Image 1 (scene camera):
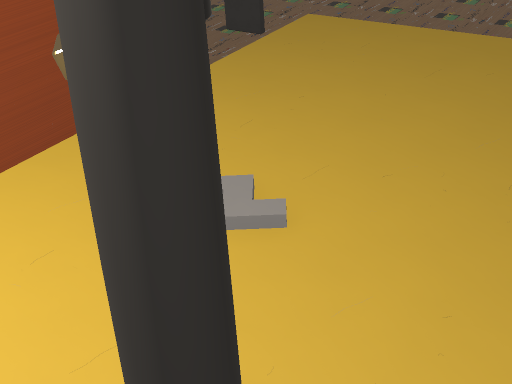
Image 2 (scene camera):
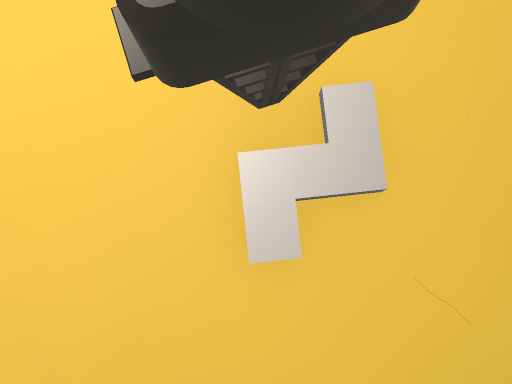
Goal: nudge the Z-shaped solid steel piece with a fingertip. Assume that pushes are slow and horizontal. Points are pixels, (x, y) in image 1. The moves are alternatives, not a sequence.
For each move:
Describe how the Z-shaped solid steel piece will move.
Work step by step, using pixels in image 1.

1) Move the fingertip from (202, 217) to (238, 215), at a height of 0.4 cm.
Center of mass: (238, 201)
Looking along the push, its line passes 2.0 cm right of the center of mass.
Pushing on the right turns it counterclockwise.
Answer: It slides, and turns counterclockwise by about 20° (seen from above).

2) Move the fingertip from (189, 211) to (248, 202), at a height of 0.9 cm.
Center of mass: (238, 201)
Looking along the push, its line passes 1.0 cm right of the center of mass.
Pushing on the right turns it counterclockwise.
Answer: It slides, and turns counterclockwise by about 25° (seen from above).

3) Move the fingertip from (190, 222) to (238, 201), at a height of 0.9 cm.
Center of mass: (238, 201)
Looking along the push, its line passes 0.4 cm right of the center of mass.
The fingertip meets that side 38° from head-on, so it slides along it, and the force ends up right of the center of mass.
That turns it counterclockwise.
Answer: It slides, and turns counterclockwise by about 15° (seen from above).

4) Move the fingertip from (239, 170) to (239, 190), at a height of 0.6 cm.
Center of mass: (238, 201)
The line of the push goes through the center of mass.
That leaves almost no lever to turn it.
Answer: It slides along with almost no turn.

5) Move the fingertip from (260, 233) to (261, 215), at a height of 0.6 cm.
Center of mass: (238, 201)
Looking along the push, its line passes 2.0 cm right of the center of mass.
Pushing on the right turns it counterclockwise.
Answer: It slides, and turns counterclockwise by about 10° (seen from above).
